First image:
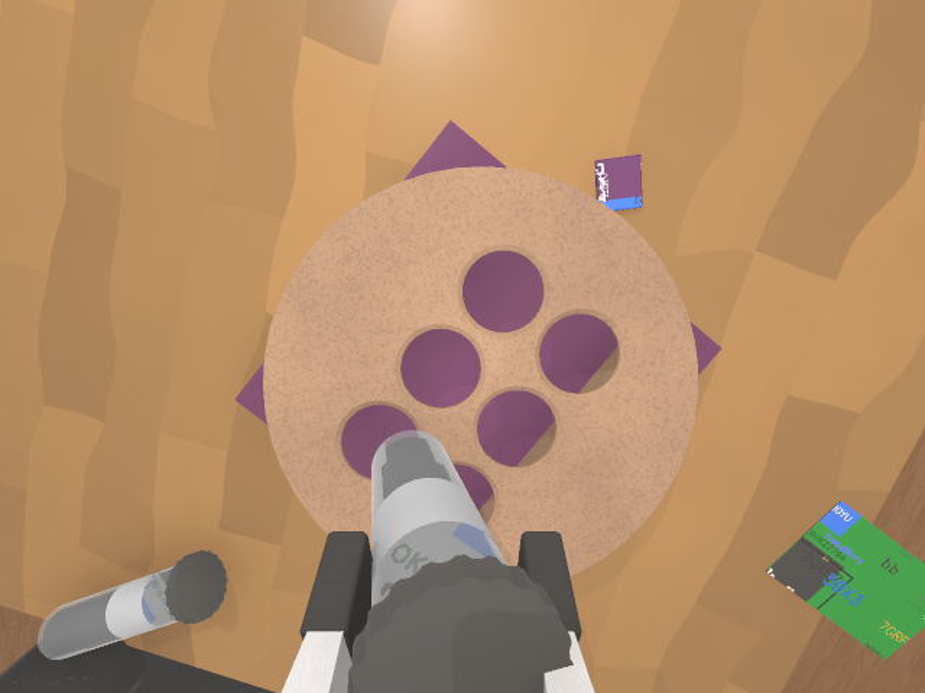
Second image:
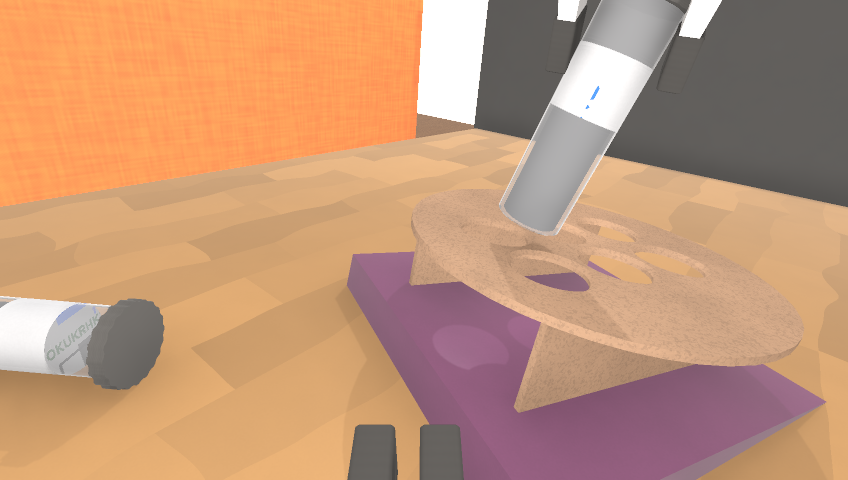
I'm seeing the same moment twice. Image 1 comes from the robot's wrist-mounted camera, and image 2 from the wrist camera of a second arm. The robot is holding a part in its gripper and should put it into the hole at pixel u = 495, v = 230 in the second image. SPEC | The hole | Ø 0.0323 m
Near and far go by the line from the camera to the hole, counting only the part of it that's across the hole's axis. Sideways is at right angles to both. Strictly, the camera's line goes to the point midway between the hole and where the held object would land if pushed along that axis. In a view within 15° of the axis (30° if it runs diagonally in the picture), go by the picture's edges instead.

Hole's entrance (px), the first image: [379, 445]
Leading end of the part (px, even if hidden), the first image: [410, 466]
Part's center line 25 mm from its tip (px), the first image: [417, 494]
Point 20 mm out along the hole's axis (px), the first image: [368, 463]
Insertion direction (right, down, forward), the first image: [0.00, -0.09, 1.00]
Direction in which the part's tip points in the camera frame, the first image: [-0.21, -0.08, 0.97]
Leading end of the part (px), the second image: [527, 219]
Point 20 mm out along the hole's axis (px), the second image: [505, 190]
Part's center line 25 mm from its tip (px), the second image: [554, 169]
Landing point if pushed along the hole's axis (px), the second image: [520, 242]
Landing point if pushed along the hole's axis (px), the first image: [413, 456]

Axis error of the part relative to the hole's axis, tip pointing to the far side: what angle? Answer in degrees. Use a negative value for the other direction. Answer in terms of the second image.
1.1

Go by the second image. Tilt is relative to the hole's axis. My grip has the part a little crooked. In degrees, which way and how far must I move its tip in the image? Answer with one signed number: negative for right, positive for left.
-12.0°

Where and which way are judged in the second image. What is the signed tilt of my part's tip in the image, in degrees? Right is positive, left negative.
-12.0°

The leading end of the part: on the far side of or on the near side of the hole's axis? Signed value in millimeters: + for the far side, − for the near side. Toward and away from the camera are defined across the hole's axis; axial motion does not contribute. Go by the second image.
-7.0

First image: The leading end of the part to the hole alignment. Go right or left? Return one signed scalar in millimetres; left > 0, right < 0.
14.5
